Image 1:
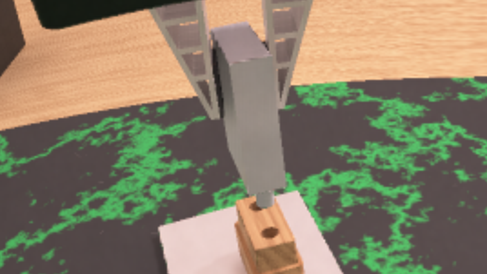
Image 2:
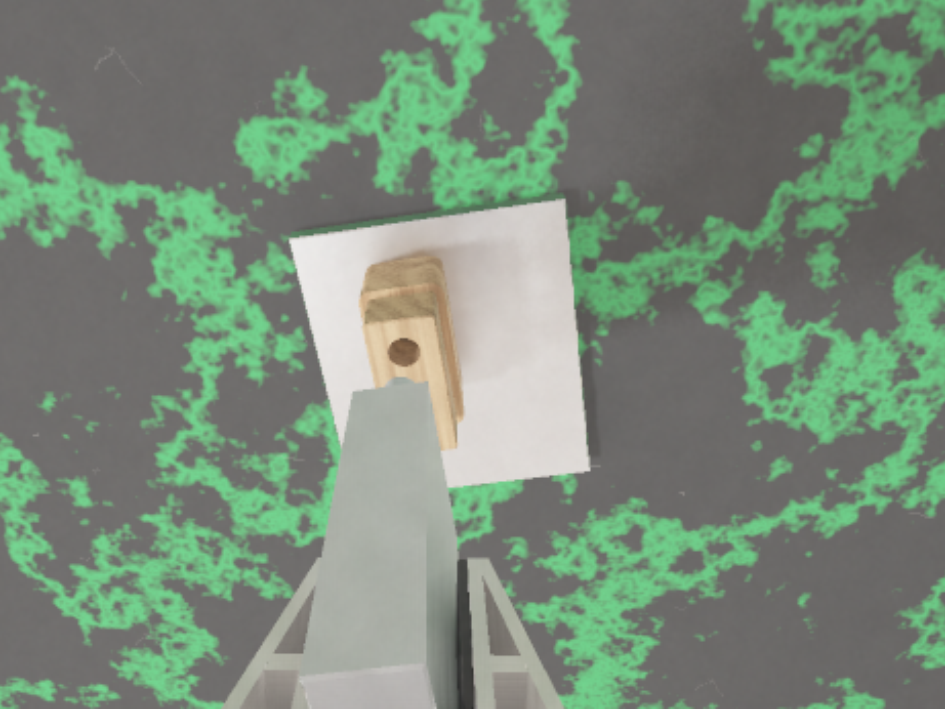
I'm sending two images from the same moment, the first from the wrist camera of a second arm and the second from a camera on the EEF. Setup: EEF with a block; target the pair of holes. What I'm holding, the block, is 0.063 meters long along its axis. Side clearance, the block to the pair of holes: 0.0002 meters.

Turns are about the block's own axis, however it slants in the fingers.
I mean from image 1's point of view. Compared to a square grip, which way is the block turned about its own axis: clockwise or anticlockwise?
Anticlockwise
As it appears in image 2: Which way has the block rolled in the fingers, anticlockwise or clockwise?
Anticlockwise
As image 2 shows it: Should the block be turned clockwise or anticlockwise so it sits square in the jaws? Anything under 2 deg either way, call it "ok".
Clockwise
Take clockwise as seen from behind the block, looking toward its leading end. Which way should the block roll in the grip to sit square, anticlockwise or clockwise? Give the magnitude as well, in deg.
8.9 deg clockwise
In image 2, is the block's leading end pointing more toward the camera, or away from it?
Away
